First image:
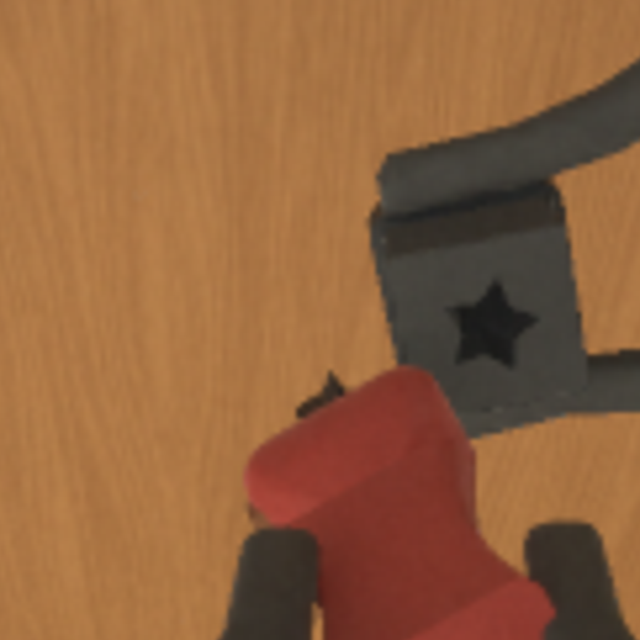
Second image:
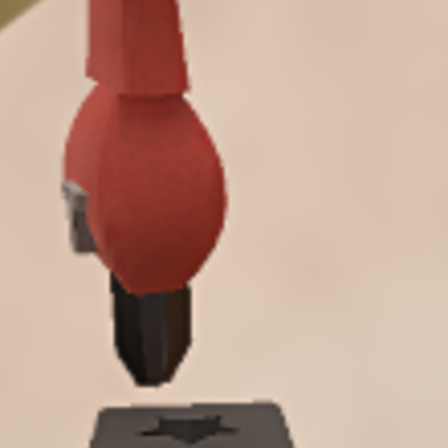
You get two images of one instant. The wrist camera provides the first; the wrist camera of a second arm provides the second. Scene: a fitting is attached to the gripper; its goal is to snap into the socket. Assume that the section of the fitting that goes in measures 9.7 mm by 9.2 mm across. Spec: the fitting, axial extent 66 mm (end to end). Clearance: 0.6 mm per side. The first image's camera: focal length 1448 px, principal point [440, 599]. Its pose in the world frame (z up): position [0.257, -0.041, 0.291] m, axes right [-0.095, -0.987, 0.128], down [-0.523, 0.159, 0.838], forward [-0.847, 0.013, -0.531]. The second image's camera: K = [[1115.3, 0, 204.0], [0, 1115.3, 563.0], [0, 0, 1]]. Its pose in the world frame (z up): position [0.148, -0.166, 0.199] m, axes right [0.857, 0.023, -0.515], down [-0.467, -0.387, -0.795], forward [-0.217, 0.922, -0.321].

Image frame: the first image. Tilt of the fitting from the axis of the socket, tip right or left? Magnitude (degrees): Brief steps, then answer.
Tip at [332, 397]
50 mm back along its center line: [403, 578]
If it were straight, that would be at [331, 591]
The difference has a component of 73.2 px right
At about 11.06 px/mm, that's 73.2 / 11.06 = 6.6 mm
Its tail end leans asin(6.6 / 50) = 8° that way, so its tip points left
Answer: left, 8°
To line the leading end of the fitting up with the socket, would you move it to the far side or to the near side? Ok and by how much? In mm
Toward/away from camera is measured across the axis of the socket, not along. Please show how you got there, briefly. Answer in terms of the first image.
The first image: tip at [332, 397], socket at [490, 327]
The second image: tip at [152, 382], socket at [190, 428]
Let g be the gap along the axis, d the offset away from the first image's camera, and s the offset to the right in the first image
s ≈ -19.9 mm
In the first image it looks 2.2 mm out along the axis: 0.32 g + 0.93 d + 0.17 s = 2.2
In the second image it looks 5.9 mm out along the axis: 0.96 g + 0.02 d - 0.27 s = 5.9
Solving: g = 0.4 mm, d = 5.9 mm
Answer: near side, 5.9 mm
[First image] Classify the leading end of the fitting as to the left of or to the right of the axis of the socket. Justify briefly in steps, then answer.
Tip at [332, 397], socket at [490, 327]
Gap along the axis ≈ 0.4 mm
Pushed straight in, it lands at [332, 396]
Its miss has a component of 165.6 px left
Scale that way ≈ 8.34 px/mm
Offset = 165.6 / 8.34 = 19.9 mm
Answer: left
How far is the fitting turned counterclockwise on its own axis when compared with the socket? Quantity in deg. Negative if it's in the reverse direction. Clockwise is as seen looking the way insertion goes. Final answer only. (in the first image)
17
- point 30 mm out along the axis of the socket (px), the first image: [518, 419]
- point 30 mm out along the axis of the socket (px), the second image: [179, 129]
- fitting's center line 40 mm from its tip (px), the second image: [132, 24]
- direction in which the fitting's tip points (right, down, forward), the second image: [0.03, 0.86, 0.50]
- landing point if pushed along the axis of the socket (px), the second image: [153, 385]
